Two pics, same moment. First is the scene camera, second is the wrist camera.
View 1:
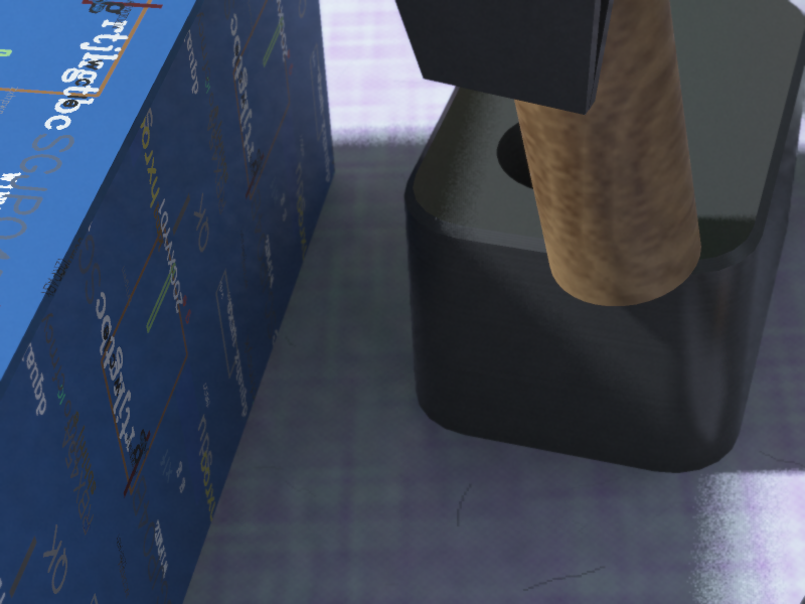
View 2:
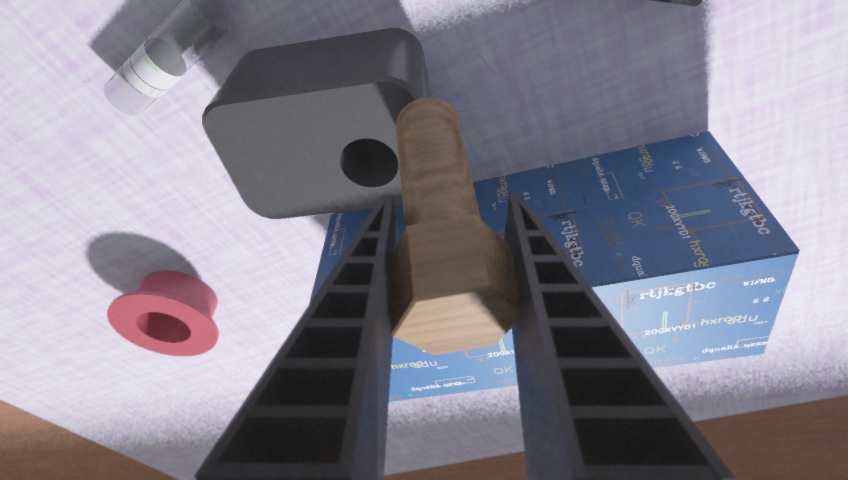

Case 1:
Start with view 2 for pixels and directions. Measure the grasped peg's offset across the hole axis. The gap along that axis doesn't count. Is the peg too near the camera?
Yes
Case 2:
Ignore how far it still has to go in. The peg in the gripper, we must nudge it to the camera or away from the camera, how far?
Away from the camera, 17 mm.
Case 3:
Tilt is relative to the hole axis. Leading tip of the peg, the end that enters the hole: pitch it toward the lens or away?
Away
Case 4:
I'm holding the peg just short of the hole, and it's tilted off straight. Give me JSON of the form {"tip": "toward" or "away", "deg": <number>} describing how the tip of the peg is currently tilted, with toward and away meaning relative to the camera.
{"tip": "toward", "deg": 6}
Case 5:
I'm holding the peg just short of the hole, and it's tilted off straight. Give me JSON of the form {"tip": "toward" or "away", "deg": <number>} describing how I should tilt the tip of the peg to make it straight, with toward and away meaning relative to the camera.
{"tip": "away", "deg": 6}
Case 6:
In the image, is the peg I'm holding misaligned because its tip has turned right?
No
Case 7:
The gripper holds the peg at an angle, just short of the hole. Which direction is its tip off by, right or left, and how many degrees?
Left, 8 degrees
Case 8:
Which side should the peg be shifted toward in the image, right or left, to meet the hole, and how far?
Left, 15 mm
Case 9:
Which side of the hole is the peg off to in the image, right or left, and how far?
Right, 15 mm
